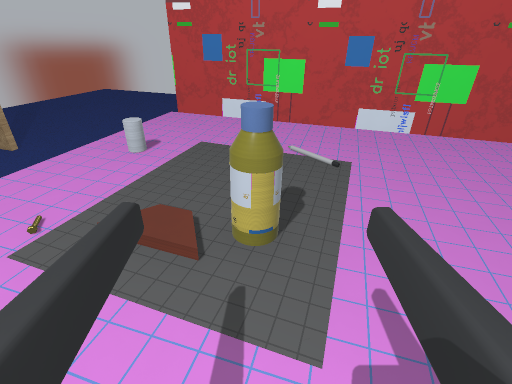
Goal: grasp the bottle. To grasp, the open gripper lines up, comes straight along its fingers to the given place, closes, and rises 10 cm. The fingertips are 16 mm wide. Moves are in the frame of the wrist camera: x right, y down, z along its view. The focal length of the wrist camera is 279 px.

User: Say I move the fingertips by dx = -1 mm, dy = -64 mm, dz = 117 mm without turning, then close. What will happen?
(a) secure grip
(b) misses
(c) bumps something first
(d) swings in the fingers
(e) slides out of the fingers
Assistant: e
